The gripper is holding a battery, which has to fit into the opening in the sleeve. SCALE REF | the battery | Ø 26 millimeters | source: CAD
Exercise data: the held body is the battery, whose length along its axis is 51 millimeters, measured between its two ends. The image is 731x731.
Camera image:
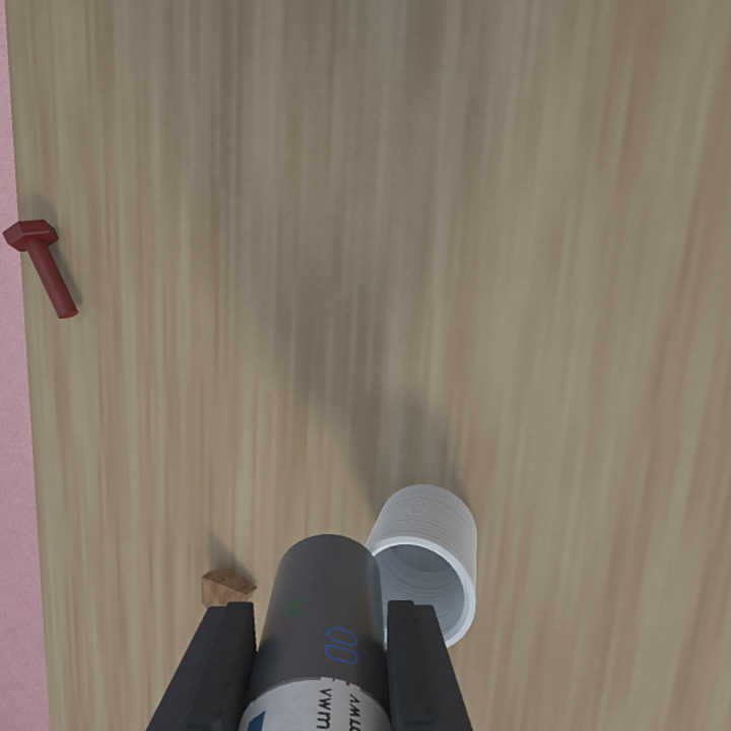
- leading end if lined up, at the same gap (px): (404, 622)
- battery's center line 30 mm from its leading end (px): (319, 689)
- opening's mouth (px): (411, 595)
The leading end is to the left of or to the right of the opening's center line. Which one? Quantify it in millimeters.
left, 21 mm
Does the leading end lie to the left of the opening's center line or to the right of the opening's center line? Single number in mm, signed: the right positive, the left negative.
-21
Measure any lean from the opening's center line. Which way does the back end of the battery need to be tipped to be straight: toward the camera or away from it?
The back end needs to be tipped toward the camera.
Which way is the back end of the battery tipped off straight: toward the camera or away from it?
The back end is tipped away from the camera.
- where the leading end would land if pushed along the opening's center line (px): (341, 555)
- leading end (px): (328, 577)
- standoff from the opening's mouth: 11 mm
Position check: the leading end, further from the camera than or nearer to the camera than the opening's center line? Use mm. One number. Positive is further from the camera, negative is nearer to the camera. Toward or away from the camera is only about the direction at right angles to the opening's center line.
-2
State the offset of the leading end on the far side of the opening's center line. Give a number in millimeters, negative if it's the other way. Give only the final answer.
-2
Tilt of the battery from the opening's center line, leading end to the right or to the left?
left
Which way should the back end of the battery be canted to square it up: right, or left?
It should be canted left.
